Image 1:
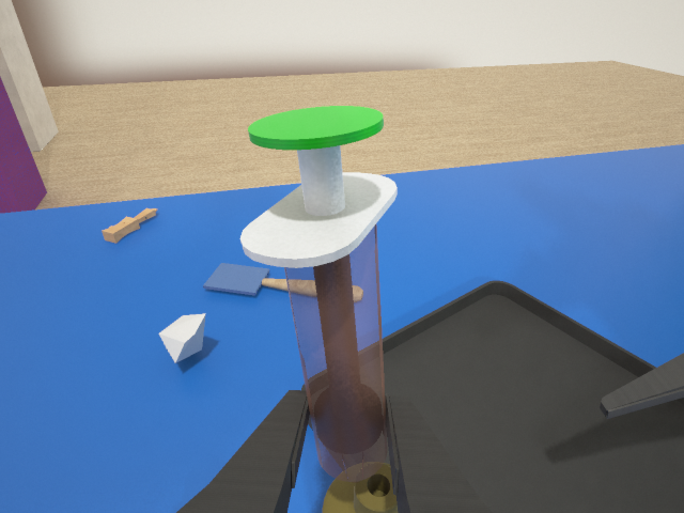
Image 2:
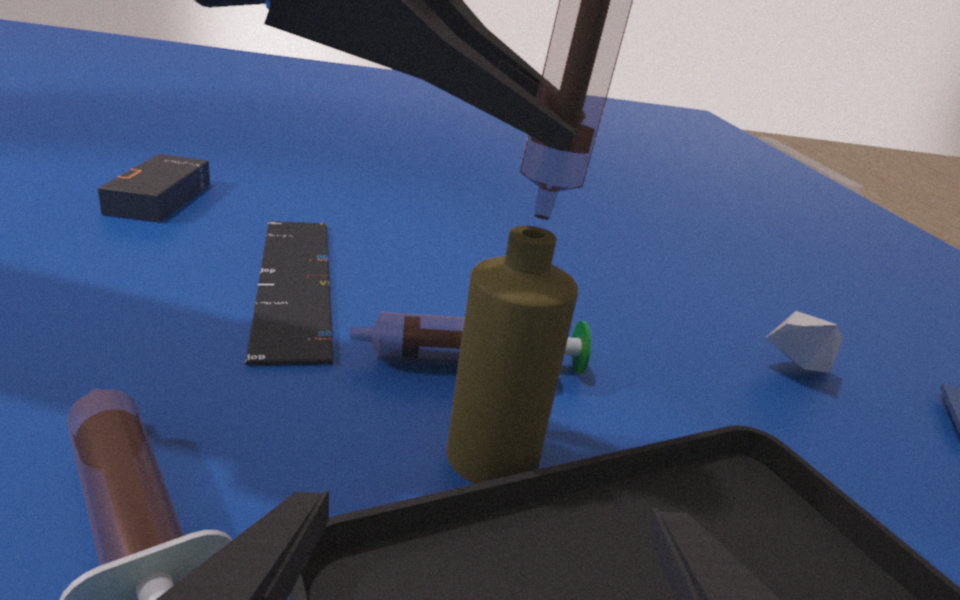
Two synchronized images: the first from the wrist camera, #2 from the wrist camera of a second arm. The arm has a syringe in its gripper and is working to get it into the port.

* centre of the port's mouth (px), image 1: (378, 485)
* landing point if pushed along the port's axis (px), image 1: (354, 481)
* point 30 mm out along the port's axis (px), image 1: (385, 414)
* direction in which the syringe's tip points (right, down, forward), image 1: [0.08, 0.86, 0.50]

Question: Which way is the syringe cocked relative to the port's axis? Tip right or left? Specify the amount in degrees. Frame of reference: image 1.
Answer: right, 5 degrees

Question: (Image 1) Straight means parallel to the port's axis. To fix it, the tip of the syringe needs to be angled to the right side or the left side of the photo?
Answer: It needs to be angled to the left side.
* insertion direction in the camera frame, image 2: [-0.13, 0.88, 0.46]
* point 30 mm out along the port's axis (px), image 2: (553, 123)
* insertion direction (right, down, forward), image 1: [0.00, 0.84, 0.55]
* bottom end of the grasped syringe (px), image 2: (541, 217)

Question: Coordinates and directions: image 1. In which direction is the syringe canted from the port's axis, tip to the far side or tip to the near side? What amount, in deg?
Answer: near side, 3 degrees
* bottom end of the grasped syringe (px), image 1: (355, 475)
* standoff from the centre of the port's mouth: 0.3 cm
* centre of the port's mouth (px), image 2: (533, 233)
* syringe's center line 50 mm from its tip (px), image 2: (589, 27)
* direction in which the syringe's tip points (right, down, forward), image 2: [-0.20, 0.90, 0.38]
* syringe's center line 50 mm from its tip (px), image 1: (338, 329)
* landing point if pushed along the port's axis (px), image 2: (539, 227)

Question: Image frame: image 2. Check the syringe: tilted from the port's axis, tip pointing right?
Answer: no

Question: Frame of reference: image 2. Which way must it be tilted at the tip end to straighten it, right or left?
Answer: right
